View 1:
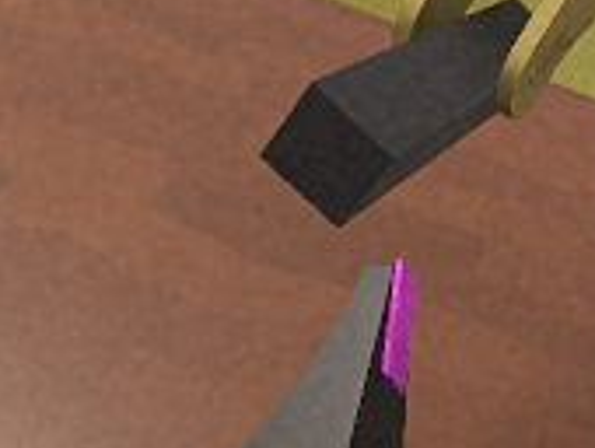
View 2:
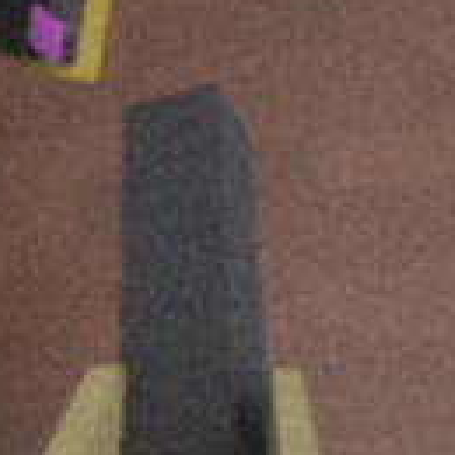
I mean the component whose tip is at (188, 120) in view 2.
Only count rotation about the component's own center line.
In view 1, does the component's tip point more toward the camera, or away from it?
Toward
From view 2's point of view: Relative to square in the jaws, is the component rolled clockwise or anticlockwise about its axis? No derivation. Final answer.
Anticlockwise
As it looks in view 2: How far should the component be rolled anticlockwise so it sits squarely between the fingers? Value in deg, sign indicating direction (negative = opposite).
-20
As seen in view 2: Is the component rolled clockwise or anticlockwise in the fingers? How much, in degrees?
Anticlockwise, 20°
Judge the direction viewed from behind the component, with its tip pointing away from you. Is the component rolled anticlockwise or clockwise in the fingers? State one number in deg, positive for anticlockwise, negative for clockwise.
20
